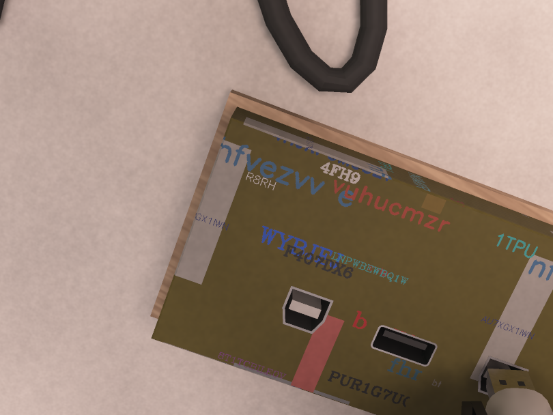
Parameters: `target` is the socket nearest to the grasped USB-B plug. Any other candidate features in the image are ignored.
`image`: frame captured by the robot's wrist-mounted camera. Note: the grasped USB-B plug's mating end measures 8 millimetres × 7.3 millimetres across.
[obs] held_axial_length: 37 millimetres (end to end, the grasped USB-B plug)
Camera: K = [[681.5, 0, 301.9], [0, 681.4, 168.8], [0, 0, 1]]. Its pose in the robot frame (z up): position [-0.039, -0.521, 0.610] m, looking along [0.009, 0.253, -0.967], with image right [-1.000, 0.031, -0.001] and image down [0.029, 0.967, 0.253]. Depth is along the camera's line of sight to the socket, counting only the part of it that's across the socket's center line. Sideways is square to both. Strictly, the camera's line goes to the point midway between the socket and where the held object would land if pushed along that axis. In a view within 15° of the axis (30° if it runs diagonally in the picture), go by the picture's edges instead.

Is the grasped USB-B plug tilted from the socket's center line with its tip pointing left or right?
right
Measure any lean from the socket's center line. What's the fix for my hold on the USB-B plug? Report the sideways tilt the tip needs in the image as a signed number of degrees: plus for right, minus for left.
-5°
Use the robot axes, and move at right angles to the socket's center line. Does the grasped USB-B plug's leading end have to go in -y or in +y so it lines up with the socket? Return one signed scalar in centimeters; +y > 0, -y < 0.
+0.1
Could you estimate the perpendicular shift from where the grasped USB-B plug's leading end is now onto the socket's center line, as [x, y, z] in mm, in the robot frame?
[0.3, 0.6, 0.0]
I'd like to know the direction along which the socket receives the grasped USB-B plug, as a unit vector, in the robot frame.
[0.00, 0.00, -1.00]
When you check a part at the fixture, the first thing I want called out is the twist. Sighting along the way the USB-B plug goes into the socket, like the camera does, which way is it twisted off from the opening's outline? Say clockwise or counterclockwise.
counterclockwise
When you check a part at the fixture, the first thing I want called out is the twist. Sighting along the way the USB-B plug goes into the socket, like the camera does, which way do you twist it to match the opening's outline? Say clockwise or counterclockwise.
clockwise
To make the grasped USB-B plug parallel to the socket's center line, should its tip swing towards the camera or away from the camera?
towards
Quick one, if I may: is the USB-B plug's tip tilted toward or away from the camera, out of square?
Away
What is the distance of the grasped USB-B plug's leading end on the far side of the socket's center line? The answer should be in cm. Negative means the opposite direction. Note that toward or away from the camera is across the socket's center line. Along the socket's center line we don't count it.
0.0
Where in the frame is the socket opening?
(500, 379)
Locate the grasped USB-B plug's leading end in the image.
(505, 385)
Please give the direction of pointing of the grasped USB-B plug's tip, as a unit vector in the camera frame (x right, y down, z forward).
[0.12, -0.20, 0.97]
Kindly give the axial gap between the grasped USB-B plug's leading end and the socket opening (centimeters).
0.3 cm
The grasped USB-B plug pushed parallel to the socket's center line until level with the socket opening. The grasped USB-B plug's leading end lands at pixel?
(501, 377)
